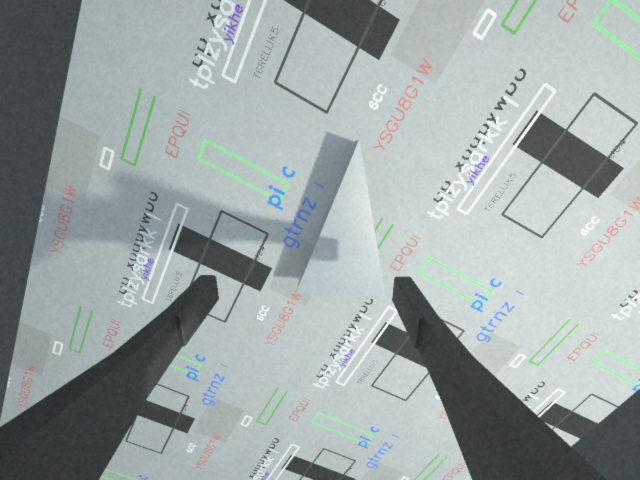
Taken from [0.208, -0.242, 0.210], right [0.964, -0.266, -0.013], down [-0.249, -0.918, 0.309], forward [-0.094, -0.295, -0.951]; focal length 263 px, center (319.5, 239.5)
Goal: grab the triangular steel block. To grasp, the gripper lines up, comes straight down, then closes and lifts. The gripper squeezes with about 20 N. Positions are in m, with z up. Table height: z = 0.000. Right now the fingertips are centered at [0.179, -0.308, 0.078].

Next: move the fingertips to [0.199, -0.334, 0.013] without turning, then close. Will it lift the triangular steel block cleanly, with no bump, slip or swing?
No.

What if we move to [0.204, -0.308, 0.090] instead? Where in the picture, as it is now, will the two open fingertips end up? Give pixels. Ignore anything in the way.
[254, 288] and [447, 289]

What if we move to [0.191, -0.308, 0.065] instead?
[245, 272] and [408, 273]

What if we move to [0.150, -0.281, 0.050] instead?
[177, 240] and [329, 241]

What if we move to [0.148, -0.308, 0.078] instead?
[167, 300] and [338, 301]
